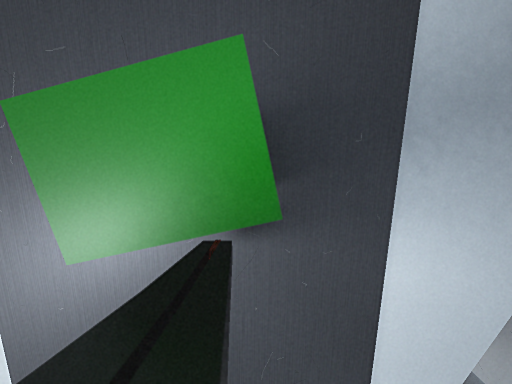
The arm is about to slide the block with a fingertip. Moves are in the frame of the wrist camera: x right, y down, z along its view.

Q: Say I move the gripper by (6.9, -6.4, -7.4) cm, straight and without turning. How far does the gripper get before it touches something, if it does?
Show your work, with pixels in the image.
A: Path of the gripper's tip: (218, 248) to (460, 60)
Height above the table: 1.6 cm to 7.8 cm
After 3.7 cm, a finger hits the block at (201, 235).
Answer: About 3.7 cm
